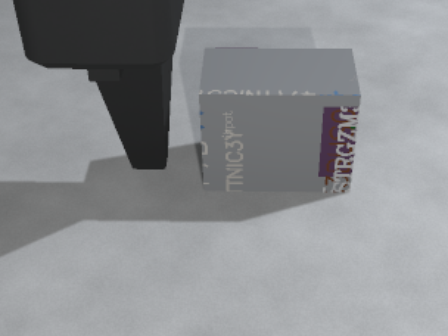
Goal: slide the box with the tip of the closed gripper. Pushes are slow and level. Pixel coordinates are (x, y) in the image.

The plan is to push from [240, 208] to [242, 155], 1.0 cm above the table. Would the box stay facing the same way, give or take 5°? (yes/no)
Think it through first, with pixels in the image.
In the image, it goes mostly up.
The center of mass is at [277, 120]. Projected to the push's height, it's at [276, 148].
The push's line passes left of the center of mass.
Pushing up, left of the center of mass, turns it clockwise.
Answer: no
